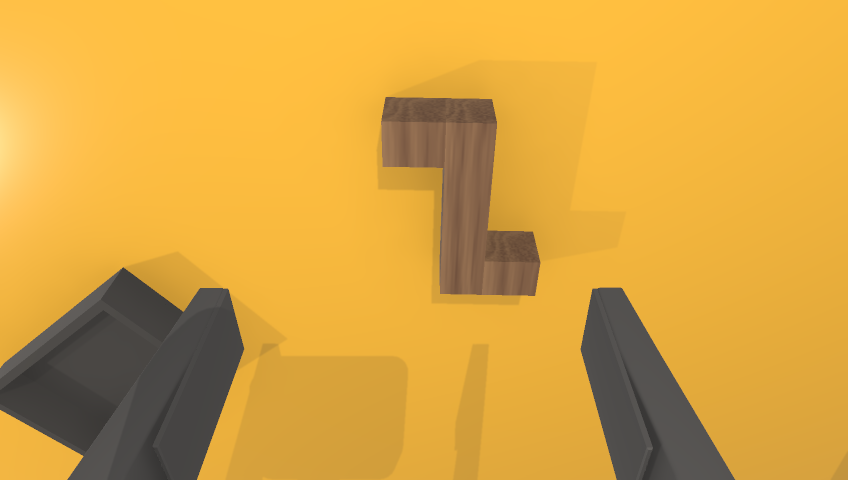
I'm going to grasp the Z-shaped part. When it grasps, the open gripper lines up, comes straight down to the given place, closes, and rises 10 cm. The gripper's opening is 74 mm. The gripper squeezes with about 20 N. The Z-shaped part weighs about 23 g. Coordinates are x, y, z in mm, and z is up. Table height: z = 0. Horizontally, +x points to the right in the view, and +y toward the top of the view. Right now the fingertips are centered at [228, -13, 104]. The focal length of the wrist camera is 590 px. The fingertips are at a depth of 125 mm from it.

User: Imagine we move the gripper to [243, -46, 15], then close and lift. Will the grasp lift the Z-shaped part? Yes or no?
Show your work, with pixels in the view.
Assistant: Open fingertips: [358, 218] and [560, 218]
Their height above the table: 15 mm
Way in: clear.
The fingers overlap it by 6 mm from their tips.
Width at the pads: 16 mm
Once gripped, the pads press on it head-on.
Weight: about 23 g
Center of mass: [464, 201], 4 mm horizontally from the middle of where it's gripped
The pads can hold that.
Answer: Yes

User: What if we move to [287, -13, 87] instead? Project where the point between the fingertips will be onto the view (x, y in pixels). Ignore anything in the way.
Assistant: [663, 271]

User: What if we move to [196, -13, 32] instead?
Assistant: [316, 160]

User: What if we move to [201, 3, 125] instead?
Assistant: [244, 333]

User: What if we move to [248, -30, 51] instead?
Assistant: [483, 240]

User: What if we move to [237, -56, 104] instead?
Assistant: [448, 445]

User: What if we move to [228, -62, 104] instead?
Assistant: [412, 458]

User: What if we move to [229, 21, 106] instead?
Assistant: [413, 187]

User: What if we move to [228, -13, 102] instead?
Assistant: [410, 312]
